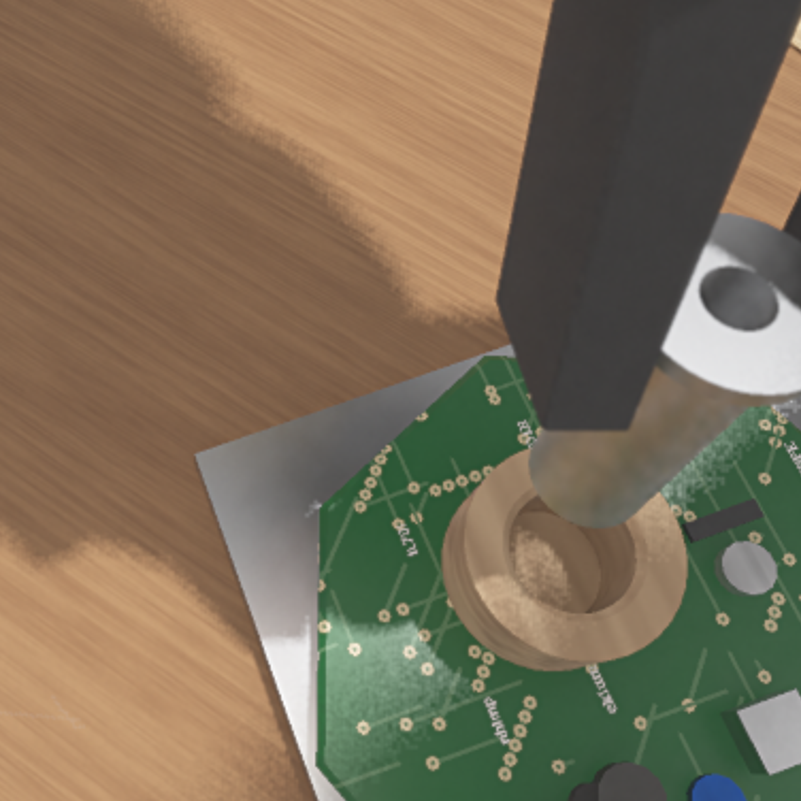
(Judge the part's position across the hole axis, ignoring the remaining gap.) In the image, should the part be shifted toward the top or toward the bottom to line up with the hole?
Toward the bottom
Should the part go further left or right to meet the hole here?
right
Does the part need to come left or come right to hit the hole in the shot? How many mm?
Right, 2 mm
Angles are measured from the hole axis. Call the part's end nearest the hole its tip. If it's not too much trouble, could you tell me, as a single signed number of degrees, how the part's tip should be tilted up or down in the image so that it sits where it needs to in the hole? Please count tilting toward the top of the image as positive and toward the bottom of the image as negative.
+8°
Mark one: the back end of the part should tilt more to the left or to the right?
left
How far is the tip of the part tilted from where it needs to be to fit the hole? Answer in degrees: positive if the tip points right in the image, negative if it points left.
-3°
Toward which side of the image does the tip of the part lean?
Left
